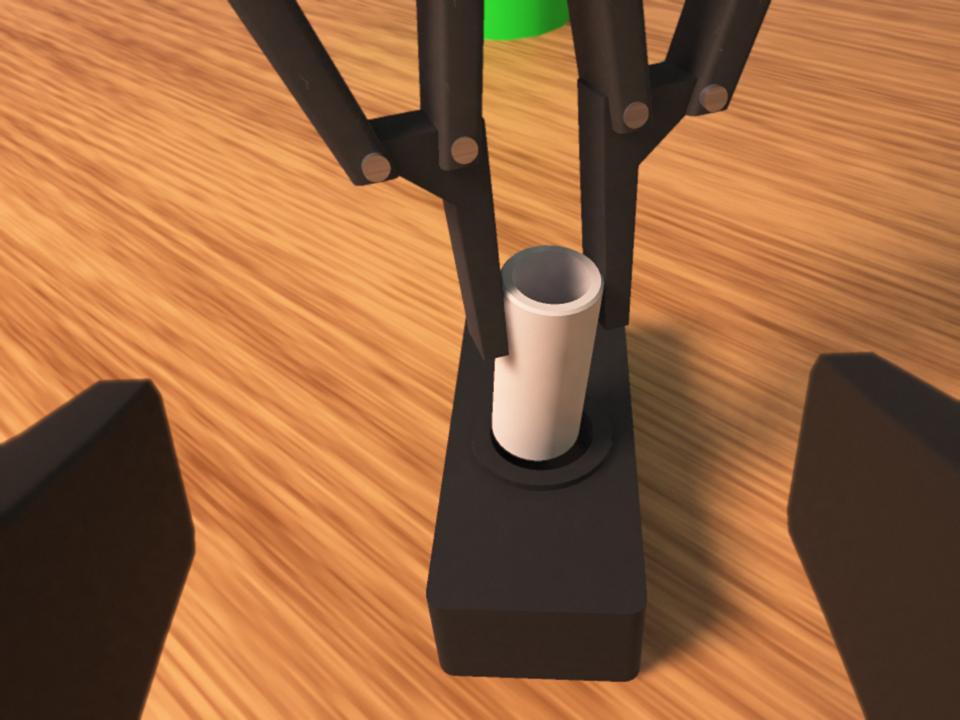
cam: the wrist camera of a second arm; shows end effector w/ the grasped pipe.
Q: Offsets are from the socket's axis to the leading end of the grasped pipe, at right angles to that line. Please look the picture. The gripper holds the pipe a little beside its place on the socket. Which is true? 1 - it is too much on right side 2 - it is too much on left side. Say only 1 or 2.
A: 2
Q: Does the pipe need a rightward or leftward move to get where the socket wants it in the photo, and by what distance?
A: Rightward, 1 mm
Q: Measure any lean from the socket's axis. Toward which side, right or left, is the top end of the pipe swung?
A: right
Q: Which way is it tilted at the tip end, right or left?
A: left
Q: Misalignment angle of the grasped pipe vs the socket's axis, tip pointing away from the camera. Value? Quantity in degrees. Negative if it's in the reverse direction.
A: +6
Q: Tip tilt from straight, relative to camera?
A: 6° away from the camera.
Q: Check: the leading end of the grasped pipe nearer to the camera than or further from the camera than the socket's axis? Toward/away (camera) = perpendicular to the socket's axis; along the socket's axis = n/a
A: Nearer
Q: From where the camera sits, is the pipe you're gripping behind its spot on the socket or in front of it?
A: In front
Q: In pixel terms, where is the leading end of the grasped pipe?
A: [535, 424]
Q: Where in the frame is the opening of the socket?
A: [541, 431]
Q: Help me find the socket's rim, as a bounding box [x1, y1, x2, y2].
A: [490, 396, 593, 470]
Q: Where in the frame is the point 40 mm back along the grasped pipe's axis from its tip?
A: [548, 303]
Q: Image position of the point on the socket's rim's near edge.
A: [543, 470]
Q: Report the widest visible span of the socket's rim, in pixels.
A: 103 px
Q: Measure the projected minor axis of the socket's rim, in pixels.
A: 74 px
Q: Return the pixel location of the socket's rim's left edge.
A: [490, 433]
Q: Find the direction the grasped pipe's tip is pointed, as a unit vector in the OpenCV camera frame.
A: [-0.02, 0.67, 0.74]
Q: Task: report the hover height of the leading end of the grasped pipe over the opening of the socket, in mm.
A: 3 mm
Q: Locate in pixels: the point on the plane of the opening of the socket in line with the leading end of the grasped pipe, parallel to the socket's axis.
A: [535, 435]
